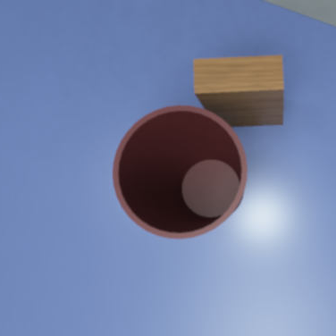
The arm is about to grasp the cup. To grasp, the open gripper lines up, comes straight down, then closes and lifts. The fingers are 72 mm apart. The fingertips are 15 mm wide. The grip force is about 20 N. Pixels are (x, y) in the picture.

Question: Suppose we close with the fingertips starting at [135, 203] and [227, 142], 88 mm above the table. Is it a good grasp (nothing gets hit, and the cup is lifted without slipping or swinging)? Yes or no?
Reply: No
